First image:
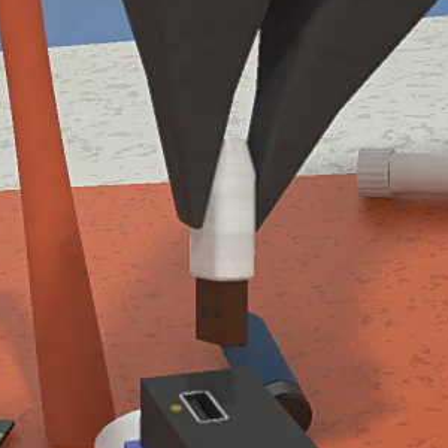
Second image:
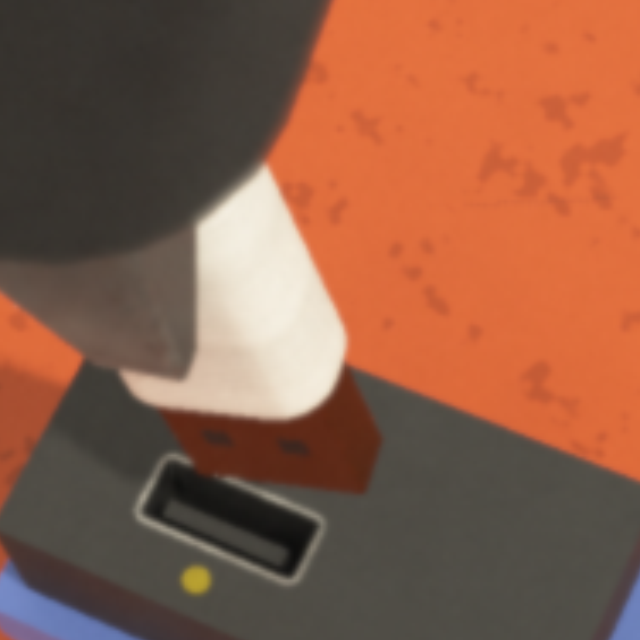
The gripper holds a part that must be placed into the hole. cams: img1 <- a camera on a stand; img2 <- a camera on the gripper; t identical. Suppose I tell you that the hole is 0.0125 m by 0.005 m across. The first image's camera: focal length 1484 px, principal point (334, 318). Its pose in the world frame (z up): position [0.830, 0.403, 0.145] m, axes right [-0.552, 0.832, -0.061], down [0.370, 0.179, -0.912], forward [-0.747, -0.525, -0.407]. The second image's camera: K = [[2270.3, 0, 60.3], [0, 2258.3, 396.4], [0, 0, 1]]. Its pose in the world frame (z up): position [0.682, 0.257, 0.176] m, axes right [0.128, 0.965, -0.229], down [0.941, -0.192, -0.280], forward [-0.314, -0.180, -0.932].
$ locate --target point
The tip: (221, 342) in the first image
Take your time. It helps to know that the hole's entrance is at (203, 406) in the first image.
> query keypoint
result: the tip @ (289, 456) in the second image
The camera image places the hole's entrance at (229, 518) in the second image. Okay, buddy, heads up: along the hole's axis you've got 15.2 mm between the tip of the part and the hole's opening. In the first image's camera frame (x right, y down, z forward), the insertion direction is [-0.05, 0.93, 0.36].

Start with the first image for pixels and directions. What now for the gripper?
Swing the part's rear end 15° towards the camera, pivoting on its tip. Turn it 11° clockwise, as seen from its rear end. Move the part 0.003 m left and 0.005 m away from the camera. Then slide it straight in.
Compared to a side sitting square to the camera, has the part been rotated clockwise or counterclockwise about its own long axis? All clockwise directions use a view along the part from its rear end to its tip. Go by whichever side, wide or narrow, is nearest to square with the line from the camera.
counterclockwise
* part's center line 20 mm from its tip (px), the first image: (221, 233)
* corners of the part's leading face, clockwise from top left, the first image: (194, 339), (215, 338), (248, 345), (226, 347)
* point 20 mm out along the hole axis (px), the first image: (205, 308)
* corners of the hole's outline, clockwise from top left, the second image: (168, 456), (322, 522), (292, 582), (137, 514)
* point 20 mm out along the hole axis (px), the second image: (196, 413)
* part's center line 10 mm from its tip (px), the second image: (245, 377)
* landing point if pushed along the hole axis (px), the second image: (307, 533)
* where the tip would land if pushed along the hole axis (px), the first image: (218, 418)
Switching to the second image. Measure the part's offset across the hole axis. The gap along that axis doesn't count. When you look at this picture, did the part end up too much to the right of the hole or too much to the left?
right
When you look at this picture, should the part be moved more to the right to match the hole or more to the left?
left
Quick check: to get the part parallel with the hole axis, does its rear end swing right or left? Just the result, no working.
right
